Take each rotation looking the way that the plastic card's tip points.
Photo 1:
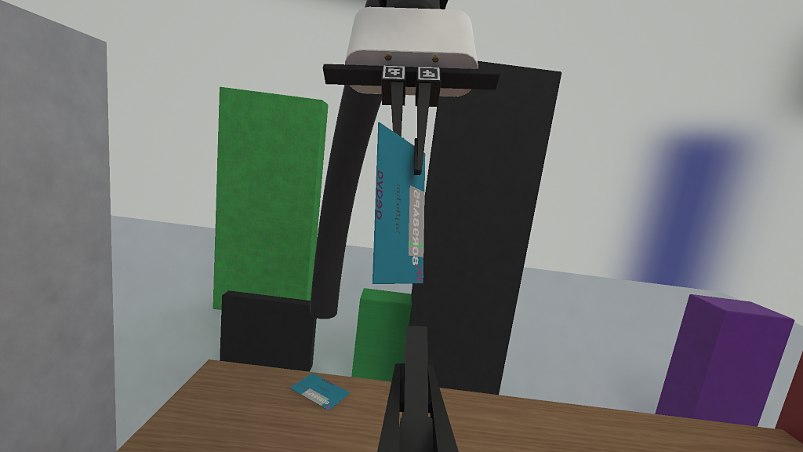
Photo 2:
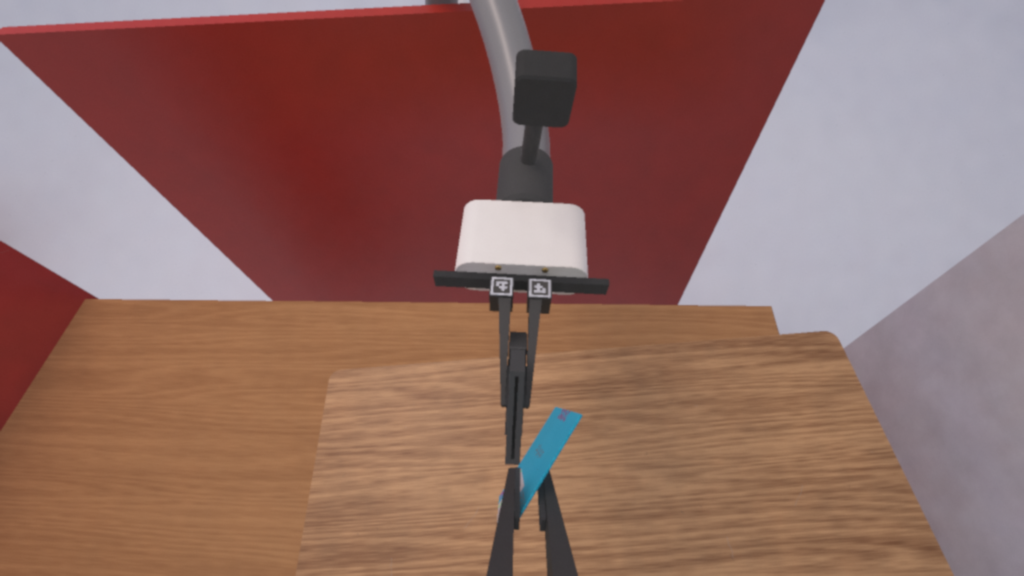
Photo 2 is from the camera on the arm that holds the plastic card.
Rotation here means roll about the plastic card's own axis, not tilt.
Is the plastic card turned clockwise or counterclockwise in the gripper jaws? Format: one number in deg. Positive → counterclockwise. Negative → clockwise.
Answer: -31
